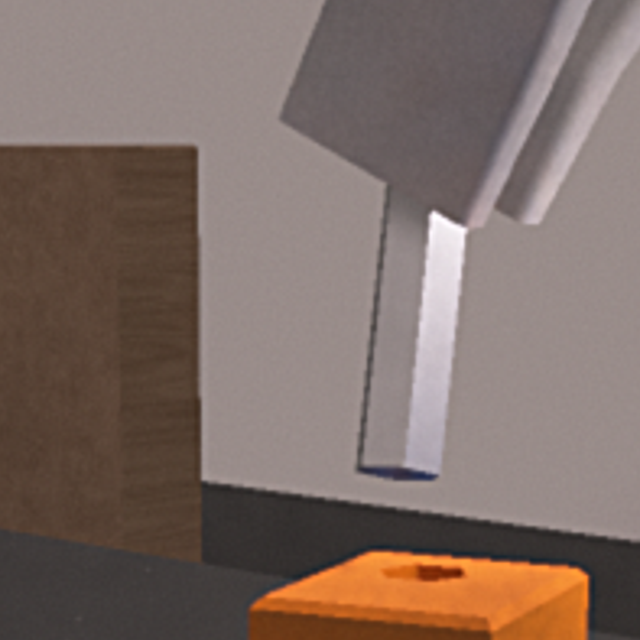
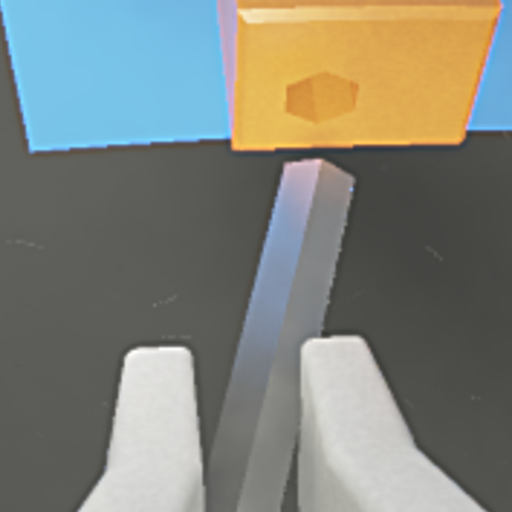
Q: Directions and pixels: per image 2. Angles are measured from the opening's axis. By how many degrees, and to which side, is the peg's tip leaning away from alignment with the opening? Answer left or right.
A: 18 degrees, right
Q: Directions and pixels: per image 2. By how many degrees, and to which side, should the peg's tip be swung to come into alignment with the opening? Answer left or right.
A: 18 degrees, left
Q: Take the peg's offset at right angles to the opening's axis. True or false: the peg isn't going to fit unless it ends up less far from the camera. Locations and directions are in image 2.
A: True
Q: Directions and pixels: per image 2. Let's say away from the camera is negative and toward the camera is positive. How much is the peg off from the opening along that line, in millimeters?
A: -3.3 mm
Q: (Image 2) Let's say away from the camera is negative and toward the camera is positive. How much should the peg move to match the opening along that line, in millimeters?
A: +3.3 mm
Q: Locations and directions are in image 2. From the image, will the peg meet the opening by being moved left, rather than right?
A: No
